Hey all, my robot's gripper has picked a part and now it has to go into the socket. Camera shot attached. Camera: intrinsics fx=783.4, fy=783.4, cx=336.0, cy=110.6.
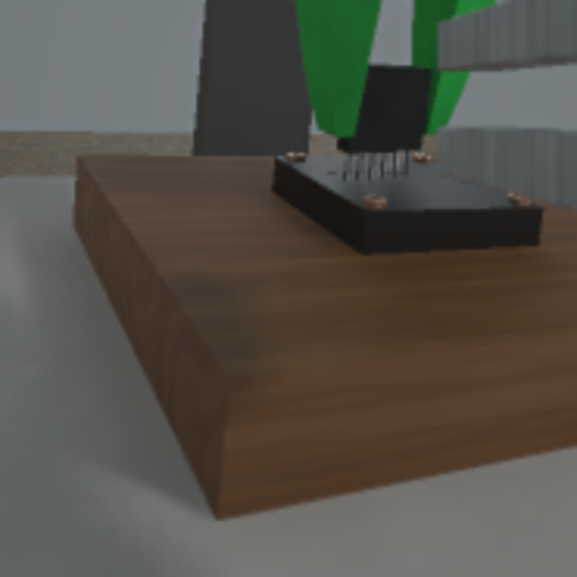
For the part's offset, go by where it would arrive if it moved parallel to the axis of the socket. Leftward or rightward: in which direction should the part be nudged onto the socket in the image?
Leftward
